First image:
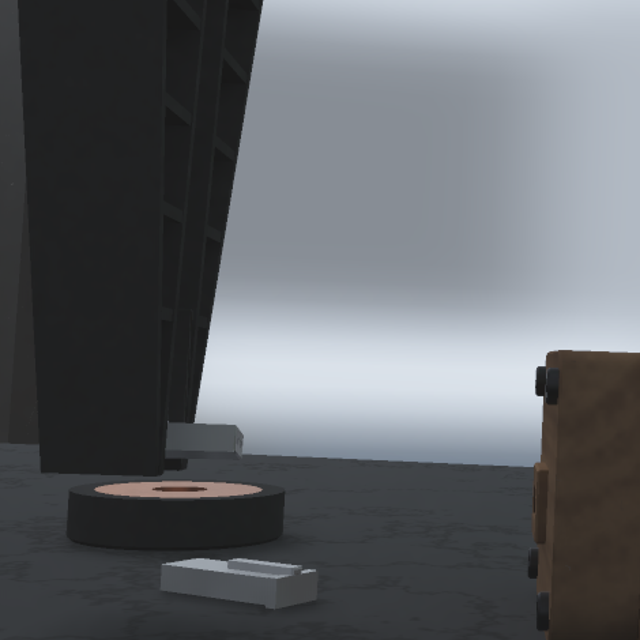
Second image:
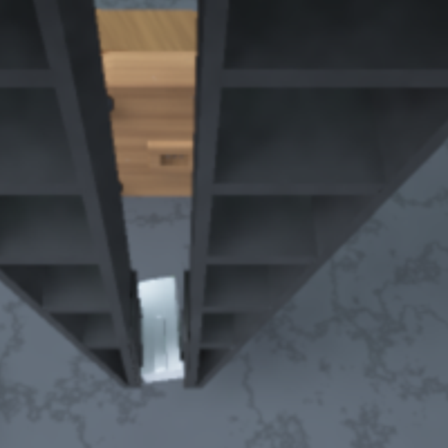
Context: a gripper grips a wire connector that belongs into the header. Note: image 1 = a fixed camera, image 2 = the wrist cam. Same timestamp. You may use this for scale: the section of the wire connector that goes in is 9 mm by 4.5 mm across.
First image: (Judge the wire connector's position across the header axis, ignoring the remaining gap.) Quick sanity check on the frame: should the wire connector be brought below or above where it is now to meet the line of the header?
Below
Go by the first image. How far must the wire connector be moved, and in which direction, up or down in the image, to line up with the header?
8.5 mm down
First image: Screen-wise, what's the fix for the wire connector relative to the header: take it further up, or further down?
Take it further down on the screen.
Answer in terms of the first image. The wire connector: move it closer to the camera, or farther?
Closer
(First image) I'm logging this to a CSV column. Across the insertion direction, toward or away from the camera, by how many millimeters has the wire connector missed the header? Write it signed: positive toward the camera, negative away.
-4.2
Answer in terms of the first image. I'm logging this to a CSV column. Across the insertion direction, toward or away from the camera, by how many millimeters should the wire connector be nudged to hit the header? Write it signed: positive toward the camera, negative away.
4.2
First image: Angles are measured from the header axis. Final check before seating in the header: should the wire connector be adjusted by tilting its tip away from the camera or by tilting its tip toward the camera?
It should be adjusted by tilting its tip 3° toward the camera.
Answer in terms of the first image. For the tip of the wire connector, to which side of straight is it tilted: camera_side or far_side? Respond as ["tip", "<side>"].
["tip", "far_side"]
